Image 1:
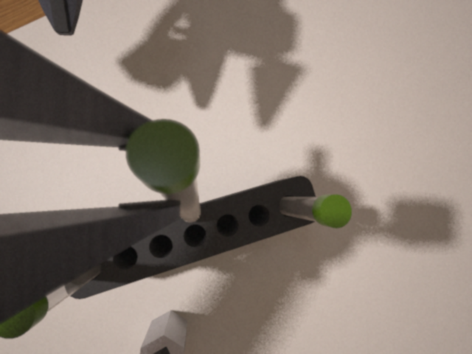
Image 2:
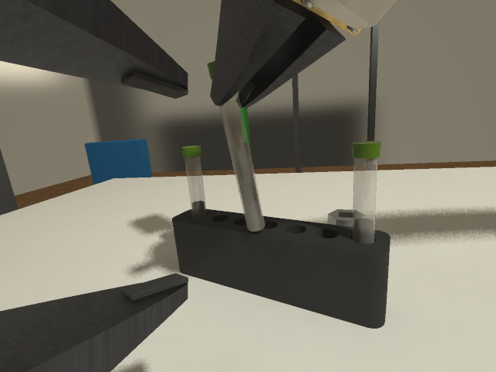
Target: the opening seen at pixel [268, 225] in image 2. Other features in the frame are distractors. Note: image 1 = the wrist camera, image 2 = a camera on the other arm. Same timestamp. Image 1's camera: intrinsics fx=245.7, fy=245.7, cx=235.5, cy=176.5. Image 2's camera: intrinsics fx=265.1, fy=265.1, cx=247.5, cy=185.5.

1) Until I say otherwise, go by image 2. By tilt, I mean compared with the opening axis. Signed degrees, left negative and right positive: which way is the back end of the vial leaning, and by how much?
-7°
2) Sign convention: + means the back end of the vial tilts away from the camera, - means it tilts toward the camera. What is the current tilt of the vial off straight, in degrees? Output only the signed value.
-8
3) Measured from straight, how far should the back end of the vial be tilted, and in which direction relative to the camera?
8°, away from the camera
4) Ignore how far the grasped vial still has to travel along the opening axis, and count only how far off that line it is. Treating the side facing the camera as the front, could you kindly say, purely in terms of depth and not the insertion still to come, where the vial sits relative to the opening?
In front of it
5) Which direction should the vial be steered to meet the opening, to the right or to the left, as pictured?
It should be steered to the right.
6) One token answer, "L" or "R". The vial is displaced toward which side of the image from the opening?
L
